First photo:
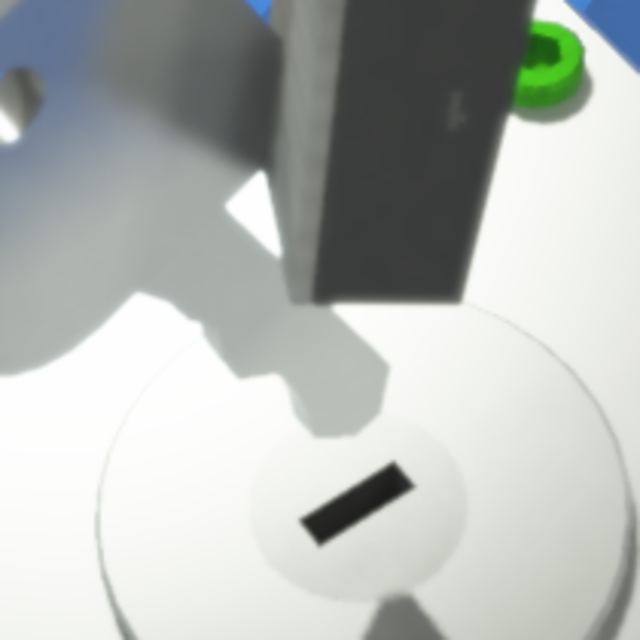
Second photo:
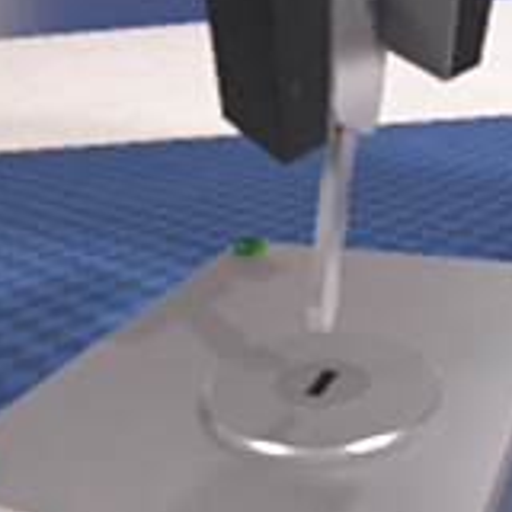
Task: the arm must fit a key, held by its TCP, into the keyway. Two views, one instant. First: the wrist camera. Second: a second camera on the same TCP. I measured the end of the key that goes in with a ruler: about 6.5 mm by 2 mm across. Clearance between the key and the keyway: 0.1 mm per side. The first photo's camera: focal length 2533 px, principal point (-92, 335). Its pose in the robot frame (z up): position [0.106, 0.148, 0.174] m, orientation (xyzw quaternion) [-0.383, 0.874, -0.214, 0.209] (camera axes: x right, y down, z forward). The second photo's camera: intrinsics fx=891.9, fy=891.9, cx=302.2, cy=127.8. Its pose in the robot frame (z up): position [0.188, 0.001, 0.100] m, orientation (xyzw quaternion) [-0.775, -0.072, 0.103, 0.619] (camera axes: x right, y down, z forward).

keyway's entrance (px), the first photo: (357, 504)
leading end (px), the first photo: (357, 413)
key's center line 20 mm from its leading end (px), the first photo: (205, 279)
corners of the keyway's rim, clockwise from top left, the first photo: (296, 520), (394, 459), (417, 487), (319, 548)
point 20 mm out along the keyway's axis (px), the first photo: (335, 317)
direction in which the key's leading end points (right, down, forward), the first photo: [0.51, 0.35, 0.78]
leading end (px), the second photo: (320, 329)
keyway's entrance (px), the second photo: (322, 383)
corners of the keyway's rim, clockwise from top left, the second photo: (324, 369), (340, 372), (320, 397), (303, 394)
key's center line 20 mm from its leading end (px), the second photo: (339, 170)
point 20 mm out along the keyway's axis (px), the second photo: (311, 235)
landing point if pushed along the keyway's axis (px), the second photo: (324, 388)
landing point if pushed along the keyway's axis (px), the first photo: (365, 484)
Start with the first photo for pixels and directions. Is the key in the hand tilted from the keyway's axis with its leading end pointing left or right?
right
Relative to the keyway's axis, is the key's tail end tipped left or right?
left
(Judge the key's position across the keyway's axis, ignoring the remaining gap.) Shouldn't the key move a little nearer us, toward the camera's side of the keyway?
Yes
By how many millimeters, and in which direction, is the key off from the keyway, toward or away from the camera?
1 mm away from the camera
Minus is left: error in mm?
1 mm
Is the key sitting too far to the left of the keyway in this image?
No
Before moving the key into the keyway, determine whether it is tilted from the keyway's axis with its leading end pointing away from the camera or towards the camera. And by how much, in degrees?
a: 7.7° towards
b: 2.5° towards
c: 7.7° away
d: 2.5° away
c
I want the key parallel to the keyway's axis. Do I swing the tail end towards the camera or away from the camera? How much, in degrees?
7.7° away
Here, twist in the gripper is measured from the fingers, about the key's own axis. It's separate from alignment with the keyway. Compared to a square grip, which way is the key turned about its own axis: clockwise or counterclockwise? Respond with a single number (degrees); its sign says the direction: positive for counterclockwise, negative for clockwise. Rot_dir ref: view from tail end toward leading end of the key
35.2
